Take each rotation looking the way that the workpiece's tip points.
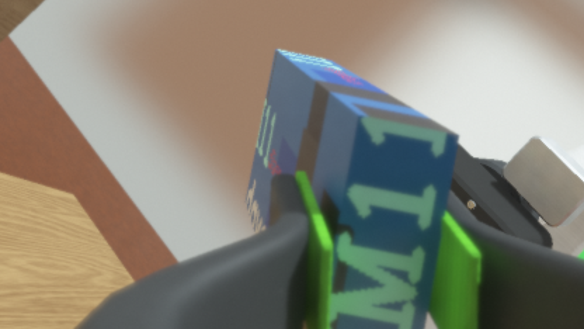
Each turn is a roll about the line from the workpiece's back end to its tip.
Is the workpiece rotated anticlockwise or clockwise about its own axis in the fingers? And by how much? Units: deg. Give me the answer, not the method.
Clockwise, 9°
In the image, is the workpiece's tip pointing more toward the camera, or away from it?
Away
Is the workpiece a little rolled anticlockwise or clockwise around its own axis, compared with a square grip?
Clockwise
